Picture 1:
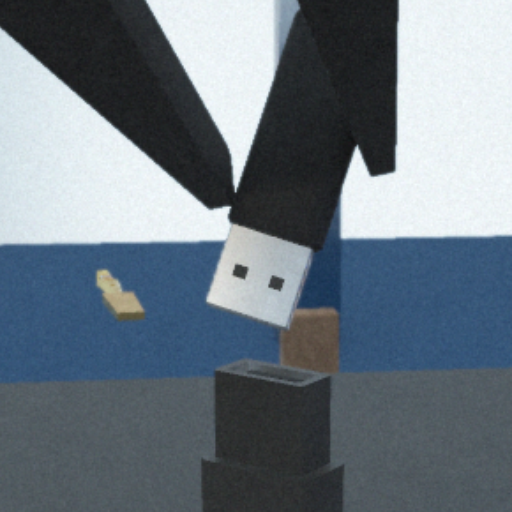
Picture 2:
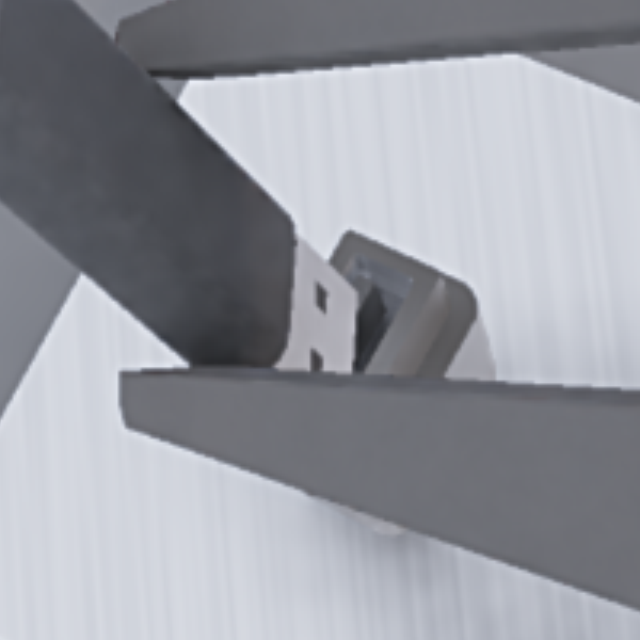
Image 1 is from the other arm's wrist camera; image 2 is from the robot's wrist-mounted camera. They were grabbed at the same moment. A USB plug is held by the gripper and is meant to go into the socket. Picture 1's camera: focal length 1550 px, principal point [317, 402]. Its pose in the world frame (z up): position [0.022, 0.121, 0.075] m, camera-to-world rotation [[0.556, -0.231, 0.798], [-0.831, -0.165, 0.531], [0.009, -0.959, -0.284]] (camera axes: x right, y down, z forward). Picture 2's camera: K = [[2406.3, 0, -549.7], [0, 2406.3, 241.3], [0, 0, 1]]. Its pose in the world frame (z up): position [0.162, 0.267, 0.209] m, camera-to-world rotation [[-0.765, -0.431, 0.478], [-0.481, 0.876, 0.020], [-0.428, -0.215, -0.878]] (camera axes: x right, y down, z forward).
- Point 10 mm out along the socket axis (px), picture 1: [272, 303]
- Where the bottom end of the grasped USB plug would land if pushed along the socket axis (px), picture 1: [246, 369]
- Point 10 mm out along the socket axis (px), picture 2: [331, 311]
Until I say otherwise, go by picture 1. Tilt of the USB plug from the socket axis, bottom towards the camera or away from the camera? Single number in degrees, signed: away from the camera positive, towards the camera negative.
-18
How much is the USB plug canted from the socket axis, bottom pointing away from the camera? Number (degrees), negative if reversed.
-18
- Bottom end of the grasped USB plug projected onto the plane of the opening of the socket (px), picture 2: [335, 385]
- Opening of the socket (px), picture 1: [272, 372]
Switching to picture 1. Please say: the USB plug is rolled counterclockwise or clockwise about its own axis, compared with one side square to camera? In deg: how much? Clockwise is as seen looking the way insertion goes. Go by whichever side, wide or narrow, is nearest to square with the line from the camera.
6° clockwise
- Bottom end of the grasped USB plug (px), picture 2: [324, 368]
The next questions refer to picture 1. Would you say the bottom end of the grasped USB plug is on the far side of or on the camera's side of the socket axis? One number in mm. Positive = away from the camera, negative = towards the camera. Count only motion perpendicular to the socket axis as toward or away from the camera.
1
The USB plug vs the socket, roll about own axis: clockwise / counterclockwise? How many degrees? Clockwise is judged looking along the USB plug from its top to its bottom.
29° counterclockwise
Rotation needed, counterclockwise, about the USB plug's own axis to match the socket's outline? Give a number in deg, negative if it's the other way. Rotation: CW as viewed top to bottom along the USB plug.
-29
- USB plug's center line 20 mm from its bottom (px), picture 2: [192, 245]
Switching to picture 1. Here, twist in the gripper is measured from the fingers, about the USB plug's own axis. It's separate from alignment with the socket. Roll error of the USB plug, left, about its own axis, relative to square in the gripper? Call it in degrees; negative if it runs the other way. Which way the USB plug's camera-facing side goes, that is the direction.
-10
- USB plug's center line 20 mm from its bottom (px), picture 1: [291, 183]
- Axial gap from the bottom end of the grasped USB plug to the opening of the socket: 8 mm
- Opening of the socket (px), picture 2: [345, 336]
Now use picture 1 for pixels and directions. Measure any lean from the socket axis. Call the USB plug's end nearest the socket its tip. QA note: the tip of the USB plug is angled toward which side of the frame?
Left
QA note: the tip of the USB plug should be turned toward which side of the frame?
Right
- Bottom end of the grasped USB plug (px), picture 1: [246, 317]
